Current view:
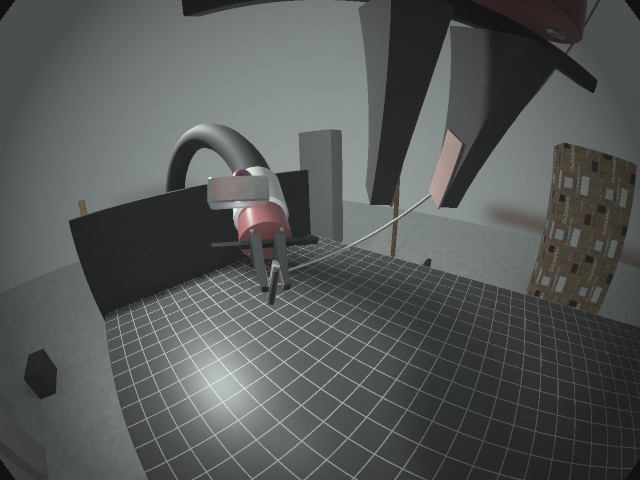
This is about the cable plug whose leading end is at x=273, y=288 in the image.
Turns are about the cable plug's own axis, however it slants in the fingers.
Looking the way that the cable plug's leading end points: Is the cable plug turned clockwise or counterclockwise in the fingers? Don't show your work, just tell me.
counterclockwise
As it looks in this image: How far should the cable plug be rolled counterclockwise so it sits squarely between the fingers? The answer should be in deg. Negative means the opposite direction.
13
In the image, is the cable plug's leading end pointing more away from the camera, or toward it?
toward
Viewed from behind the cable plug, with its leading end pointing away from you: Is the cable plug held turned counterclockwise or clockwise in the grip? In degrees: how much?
counterclockwise, 13 degrees
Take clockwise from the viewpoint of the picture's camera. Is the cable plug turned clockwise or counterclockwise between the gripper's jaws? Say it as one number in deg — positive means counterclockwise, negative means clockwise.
-13
